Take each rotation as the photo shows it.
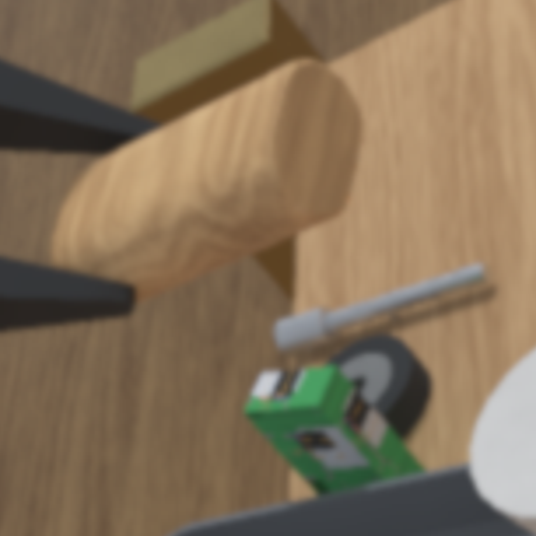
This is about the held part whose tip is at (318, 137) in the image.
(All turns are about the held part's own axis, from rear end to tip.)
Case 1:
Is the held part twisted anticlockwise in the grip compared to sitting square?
no
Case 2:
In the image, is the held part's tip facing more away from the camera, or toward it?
toward
